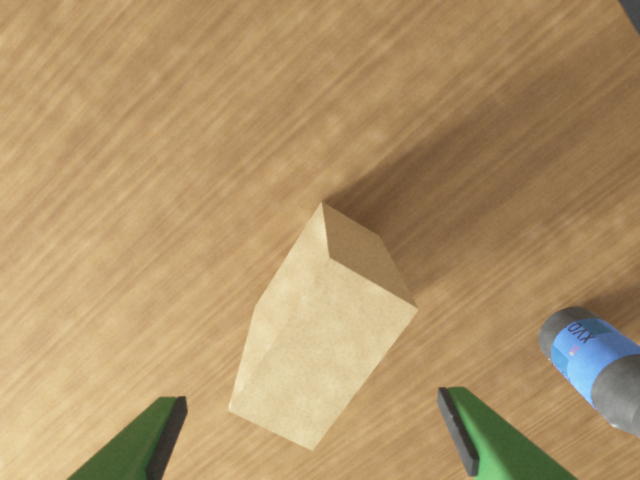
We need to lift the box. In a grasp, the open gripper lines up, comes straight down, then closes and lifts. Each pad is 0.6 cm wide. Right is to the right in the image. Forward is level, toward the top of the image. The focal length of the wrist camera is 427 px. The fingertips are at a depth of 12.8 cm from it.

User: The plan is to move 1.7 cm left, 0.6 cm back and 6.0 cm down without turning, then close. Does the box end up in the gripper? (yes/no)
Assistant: no

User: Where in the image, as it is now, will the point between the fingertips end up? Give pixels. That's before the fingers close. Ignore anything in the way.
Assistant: (272, 321)

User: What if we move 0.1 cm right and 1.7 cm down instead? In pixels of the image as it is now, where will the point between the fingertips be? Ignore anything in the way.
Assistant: (314, 365)

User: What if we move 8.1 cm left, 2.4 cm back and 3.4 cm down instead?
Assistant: (103, 397)

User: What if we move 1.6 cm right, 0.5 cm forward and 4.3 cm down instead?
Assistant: (352, 315)
